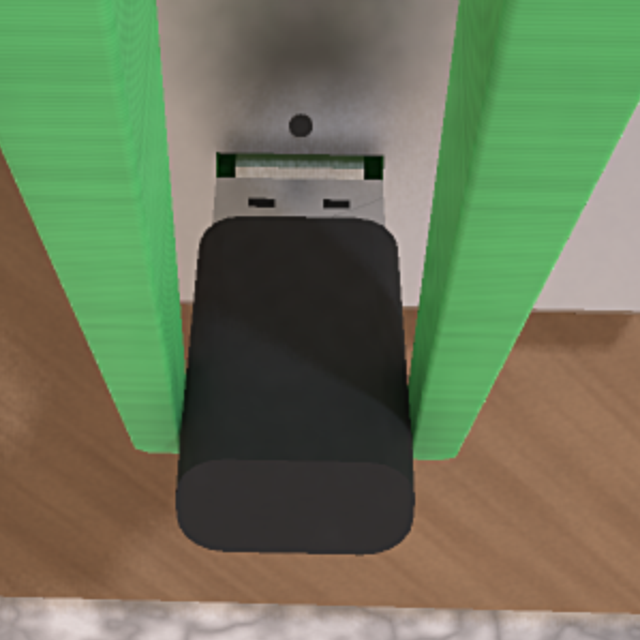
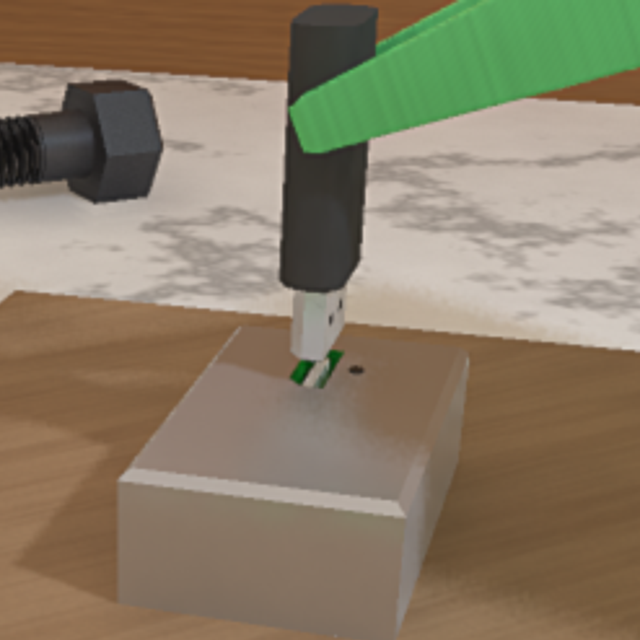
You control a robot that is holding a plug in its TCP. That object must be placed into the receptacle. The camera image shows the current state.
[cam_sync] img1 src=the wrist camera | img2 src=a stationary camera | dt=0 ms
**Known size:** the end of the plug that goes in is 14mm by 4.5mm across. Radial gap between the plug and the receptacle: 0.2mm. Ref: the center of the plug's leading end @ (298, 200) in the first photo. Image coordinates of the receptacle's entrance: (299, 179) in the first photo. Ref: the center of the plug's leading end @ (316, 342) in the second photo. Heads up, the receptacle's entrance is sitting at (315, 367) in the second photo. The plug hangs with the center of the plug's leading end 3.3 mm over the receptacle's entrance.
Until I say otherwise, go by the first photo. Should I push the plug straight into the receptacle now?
Yes. It's lined up and straight, so guide it straight in.
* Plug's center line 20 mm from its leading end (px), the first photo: (297, 337)
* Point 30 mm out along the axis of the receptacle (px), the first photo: (294, 389)
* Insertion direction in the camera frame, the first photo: [0.04, -0.65, 0.76]
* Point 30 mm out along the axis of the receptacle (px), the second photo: (329, 128)
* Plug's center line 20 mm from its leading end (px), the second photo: (325, 185)
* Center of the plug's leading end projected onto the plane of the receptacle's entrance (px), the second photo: (314, 367)
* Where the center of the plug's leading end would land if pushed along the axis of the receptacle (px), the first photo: (299, 180)

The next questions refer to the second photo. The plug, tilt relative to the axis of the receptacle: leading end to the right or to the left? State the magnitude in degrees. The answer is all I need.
0°
